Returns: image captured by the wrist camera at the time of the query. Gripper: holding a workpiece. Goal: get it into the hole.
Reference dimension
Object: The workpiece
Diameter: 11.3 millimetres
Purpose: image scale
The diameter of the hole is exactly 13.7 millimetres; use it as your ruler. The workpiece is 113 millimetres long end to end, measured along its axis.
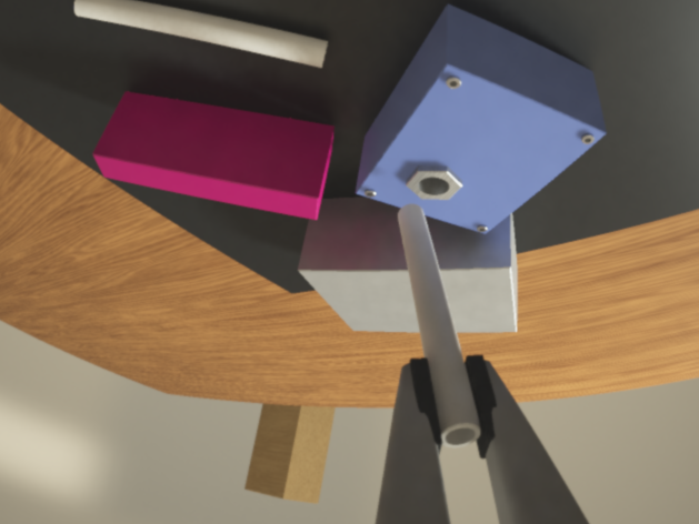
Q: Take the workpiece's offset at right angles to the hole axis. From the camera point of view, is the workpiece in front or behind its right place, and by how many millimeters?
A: Behind, 9 mm
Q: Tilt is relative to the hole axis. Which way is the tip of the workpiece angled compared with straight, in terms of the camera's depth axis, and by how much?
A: Away from the camera, 29°
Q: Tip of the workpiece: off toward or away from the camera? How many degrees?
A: Away, 29°
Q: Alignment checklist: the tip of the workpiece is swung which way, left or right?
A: left
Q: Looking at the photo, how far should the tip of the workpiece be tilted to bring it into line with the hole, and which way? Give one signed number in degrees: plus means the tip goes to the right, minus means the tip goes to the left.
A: 11°
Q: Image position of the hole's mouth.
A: (433, 186)
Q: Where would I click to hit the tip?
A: (410, 215)
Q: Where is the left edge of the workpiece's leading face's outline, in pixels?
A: (397, 215)
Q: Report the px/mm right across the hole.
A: 2.3
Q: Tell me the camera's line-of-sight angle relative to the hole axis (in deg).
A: 56
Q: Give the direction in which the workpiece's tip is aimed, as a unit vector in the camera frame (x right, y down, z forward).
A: [0.00, -0.42, 0.91]
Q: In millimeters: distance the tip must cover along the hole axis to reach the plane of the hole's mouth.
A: 10 mm
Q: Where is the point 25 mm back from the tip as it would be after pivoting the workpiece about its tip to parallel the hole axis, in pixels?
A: (405, 267)
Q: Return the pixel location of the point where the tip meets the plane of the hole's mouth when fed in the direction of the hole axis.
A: (412, 195)
